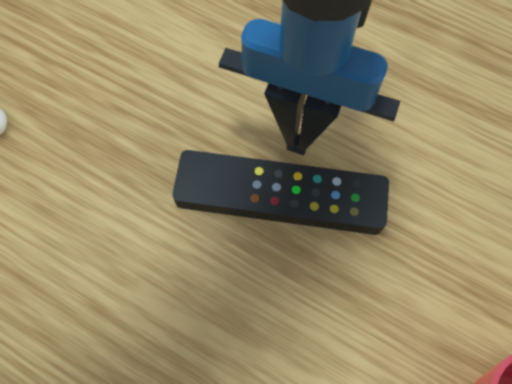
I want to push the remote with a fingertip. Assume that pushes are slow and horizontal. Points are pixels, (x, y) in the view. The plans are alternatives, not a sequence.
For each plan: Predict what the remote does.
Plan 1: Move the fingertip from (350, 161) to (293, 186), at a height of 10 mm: It slides, and turns clockwise by about 10° (seen from above).
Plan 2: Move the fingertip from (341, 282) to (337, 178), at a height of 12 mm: It slides, and turns counterclockwise by about 25° (seen from above).
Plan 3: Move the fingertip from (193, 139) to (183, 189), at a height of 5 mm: It slides, and turns counterclockwise by about 20° (seen from above).
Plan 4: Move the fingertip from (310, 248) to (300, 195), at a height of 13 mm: It slides, and turns counterclockwise by about 10° (seen from above).
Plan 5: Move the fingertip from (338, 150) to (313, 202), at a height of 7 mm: It slides, and turns clockwise by about 20° (seen from above).
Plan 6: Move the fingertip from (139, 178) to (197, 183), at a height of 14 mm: It slides along with almost no turn.
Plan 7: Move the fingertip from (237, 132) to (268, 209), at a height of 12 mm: It slides, and turns counterclockwise by about 25° (seen from above).
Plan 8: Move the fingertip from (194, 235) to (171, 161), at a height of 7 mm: It slides, and turns clockwise by about 20° (seen from above).
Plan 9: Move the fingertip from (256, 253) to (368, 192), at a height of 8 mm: It slides, and turns counterclockwise by about 20° (seen from above).
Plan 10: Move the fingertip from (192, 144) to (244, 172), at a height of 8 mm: It slides, and turns counterclockwise by about 10° (seen from above).
